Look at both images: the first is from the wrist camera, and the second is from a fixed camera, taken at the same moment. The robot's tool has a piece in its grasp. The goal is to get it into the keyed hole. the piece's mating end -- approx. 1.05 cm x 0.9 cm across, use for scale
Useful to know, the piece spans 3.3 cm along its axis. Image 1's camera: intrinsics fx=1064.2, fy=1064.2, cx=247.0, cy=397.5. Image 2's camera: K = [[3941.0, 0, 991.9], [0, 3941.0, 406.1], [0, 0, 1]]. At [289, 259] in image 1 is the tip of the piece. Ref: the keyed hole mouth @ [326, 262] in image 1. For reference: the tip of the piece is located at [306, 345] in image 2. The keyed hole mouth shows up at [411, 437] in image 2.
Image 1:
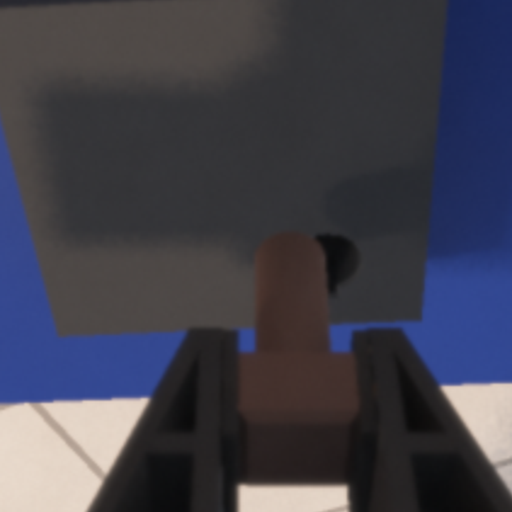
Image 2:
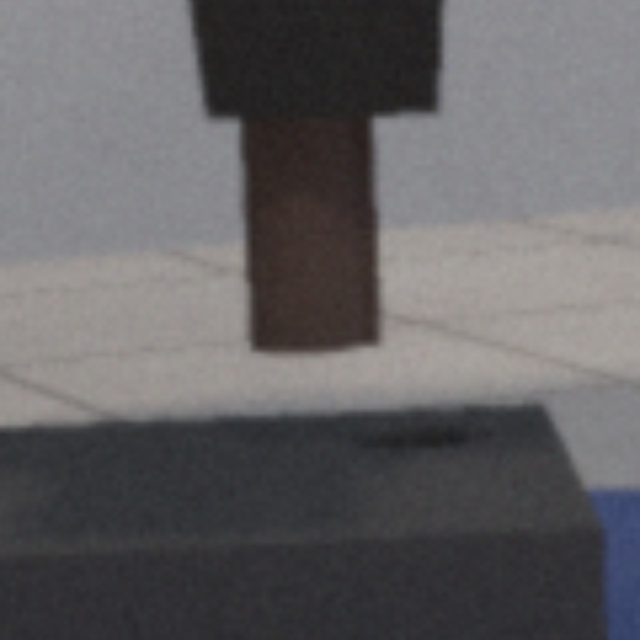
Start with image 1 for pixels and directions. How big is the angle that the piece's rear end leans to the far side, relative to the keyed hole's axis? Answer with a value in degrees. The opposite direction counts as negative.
0

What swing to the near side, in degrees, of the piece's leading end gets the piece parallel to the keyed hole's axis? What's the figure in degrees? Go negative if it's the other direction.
0

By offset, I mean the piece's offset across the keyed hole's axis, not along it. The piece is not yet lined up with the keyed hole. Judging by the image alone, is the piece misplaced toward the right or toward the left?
Toward the left

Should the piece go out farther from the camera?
Yes

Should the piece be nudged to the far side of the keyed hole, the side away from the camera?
Yes

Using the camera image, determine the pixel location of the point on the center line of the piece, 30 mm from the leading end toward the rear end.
[296, 435]

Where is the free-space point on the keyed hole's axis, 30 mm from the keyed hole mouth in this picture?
[339, 423]

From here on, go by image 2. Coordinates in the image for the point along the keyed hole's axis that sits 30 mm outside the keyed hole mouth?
[397, 72]

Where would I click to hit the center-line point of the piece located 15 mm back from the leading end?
[299, 159]

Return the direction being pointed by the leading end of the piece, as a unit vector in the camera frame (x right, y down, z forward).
[0.01, 0.98, 0.17]

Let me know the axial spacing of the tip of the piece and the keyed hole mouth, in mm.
8.8 mm

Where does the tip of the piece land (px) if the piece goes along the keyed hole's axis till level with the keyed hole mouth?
[311, 453]

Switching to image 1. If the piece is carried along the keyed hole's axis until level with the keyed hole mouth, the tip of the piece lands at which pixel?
[287, 217]

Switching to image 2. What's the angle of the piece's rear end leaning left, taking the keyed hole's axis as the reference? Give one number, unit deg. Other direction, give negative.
0
